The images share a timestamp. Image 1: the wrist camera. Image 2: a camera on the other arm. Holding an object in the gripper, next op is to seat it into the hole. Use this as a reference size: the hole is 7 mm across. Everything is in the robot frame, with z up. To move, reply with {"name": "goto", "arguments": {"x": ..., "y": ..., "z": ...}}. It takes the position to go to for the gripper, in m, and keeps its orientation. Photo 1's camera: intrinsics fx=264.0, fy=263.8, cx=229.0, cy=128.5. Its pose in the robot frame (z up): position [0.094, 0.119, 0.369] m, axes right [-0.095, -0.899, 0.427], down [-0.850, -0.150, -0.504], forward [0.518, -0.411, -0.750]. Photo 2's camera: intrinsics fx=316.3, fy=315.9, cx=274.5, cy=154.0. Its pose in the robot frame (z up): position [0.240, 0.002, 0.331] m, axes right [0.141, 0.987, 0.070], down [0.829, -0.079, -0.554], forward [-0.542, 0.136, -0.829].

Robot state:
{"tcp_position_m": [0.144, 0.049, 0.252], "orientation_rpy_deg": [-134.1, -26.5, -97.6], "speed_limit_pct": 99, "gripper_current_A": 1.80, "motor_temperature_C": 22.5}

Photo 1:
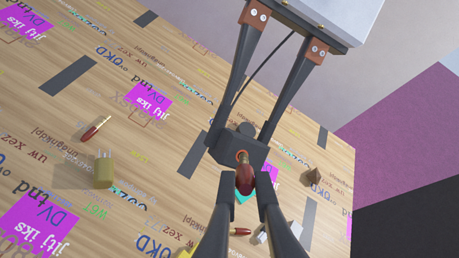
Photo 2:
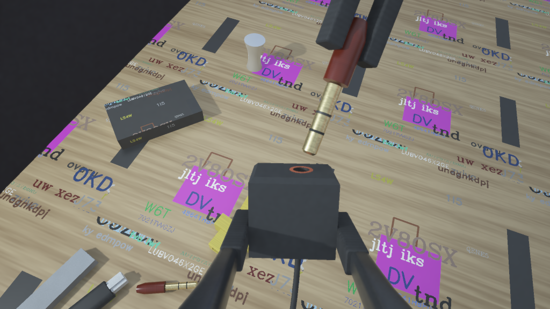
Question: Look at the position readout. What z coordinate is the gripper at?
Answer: 0.252
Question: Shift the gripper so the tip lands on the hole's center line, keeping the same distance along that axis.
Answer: {"name": "goto", "arguments": {"x": 0.143, "y": 0.047, "z": 0.251}}
